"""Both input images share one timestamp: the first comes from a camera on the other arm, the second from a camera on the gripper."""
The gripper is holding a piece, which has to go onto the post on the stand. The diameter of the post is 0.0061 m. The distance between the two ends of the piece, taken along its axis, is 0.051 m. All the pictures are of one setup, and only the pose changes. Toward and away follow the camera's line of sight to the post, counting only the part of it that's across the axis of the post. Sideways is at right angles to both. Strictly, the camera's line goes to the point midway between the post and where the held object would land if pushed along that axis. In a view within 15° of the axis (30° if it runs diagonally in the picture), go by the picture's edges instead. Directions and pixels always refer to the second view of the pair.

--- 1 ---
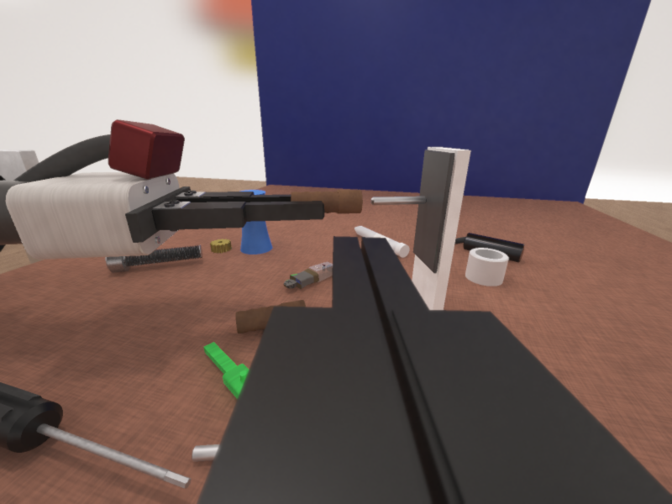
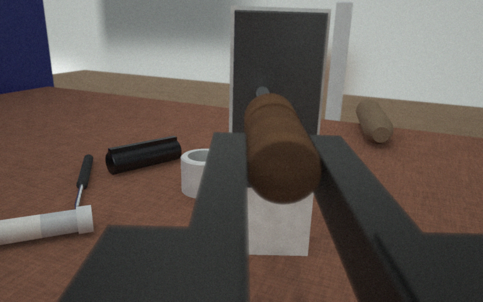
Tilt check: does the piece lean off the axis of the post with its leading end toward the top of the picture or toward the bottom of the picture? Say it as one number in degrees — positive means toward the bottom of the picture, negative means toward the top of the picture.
0
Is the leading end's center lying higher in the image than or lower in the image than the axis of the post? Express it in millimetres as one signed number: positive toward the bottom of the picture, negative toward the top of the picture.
0.0
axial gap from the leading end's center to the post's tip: 8.3 mm

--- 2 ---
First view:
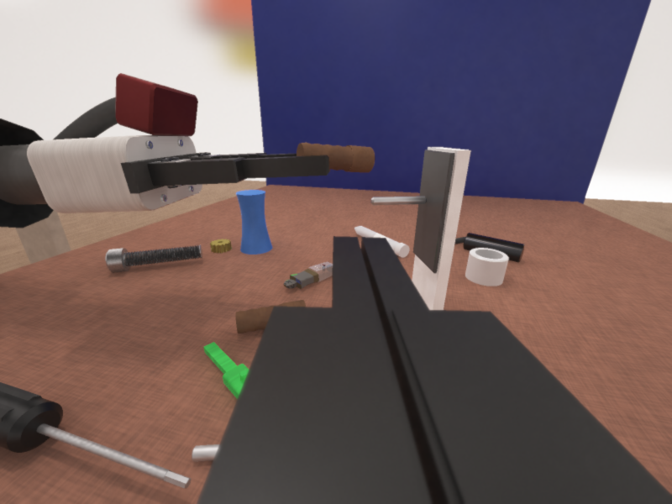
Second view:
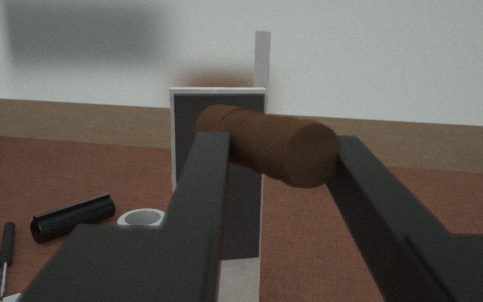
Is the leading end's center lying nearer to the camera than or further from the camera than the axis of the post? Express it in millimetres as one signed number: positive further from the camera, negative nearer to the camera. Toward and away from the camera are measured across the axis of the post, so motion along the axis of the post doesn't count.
-27.5
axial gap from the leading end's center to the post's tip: 3.4 mm

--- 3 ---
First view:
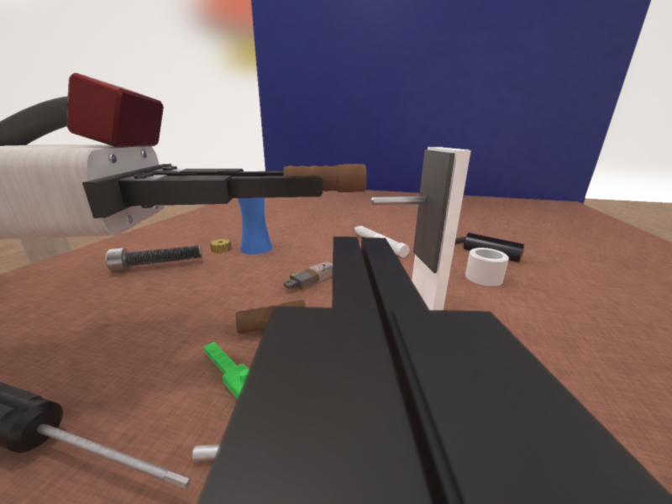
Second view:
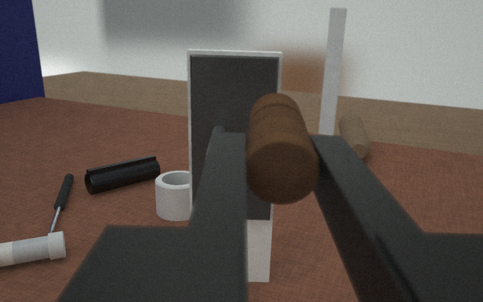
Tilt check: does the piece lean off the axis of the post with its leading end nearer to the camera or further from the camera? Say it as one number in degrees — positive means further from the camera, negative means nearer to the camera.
0
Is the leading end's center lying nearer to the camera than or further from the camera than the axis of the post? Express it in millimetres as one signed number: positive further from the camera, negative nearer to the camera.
-19.8
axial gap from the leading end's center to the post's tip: 11.2 mm
